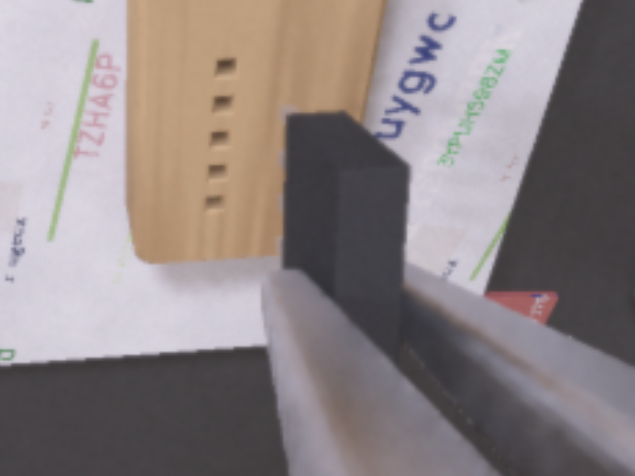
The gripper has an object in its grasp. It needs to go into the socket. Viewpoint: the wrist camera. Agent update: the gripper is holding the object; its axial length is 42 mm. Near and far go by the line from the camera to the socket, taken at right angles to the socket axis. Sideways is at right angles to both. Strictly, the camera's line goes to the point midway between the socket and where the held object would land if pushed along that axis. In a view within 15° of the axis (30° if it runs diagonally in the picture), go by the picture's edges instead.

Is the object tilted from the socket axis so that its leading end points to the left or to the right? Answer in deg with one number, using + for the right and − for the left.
-6
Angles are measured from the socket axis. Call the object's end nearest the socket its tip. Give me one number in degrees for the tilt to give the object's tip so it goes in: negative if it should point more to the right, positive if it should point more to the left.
-6°
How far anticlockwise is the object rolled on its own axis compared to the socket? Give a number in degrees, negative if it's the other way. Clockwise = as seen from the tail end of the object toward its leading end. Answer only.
0
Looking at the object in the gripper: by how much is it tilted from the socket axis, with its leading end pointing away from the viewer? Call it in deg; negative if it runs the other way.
+18
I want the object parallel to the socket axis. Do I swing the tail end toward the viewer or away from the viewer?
Away
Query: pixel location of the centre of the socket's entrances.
(221,140)
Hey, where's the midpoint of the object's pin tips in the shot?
(283,200)
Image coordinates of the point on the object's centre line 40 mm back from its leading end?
(362,308)
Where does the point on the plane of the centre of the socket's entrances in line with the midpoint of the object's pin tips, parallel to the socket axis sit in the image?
(258,136)
